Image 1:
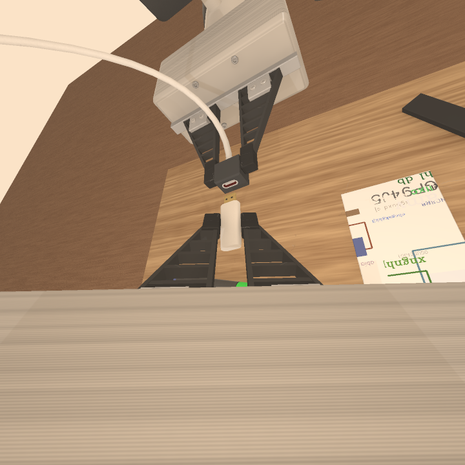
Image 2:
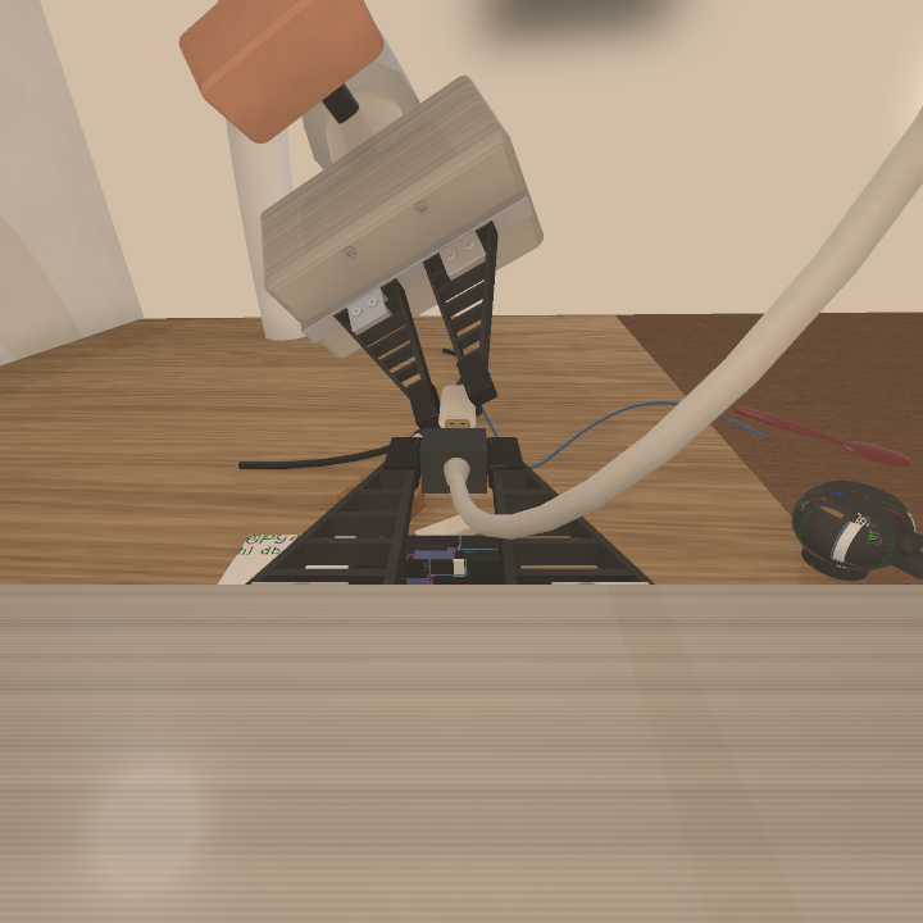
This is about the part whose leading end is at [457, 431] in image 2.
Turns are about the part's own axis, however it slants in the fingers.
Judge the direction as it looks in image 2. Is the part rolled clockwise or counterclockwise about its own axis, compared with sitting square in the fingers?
Clockwise
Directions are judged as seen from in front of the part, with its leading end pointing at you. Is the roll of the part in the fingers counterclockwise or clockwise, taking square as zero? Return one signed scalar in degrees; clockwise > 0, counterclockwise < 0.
29
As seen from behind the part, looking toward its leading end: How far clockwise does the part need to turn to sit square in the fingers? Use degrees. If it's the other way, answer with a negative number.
29
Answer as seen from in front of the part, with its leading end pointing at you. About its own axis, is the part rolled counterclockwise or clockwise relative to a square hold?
Clockwise
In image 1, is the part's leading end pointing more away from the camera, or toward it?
Away
